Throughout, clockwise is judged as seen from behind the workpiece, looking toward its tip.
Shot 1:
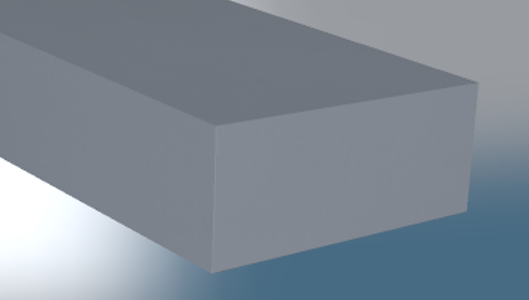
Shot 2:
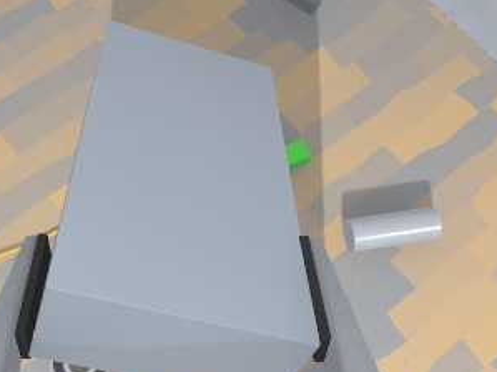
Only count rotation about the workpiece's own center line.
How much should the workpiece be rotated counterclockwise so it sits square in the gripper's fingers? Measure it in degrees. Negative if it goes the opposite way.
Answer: 17

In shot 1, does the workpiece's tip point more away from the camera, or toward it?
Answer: Toward
